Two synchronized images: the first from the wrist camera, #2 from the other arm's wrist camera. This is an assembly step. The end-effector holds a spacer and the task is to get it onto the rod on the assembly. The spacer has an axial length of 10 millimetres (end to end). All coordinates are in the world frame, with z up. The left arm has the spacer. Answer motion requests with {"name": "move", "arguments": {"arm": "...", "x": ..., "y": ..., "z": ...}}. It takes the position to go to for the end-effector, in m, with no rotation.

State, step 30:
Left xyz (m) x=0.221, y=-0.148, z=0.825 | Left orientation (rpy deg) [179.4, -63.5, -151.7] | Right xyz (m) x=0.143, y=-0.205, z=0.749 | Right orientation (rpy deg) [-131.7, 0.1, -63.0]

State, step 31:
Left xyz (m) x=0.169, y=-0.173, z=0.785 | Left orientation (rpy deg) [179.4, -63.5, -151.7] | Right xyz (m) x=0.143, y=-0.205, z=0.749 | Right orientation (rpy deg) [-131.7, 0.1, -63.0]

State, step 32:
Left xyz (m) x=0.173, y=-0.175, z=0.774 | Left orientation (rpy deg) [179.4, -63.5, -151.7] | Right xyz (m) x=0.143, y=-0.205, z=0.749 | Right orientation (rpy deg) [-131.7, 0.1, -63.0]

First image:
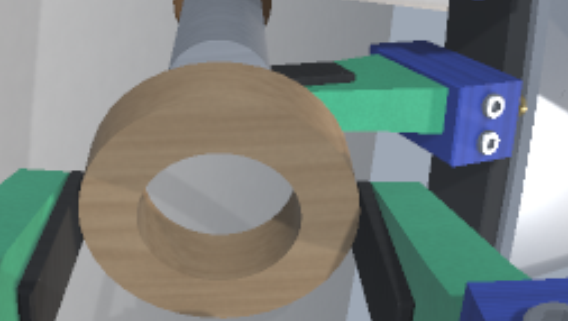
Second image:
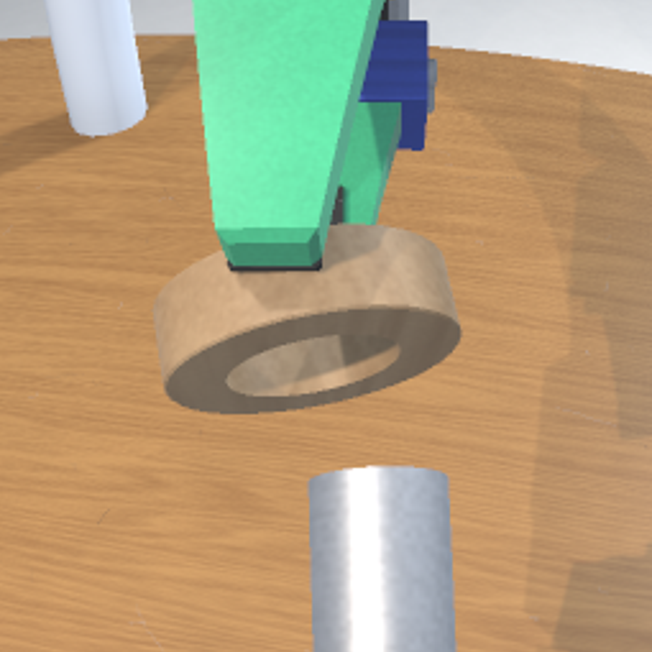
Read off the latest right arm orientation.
[-131.7, 0.1, -63.0]
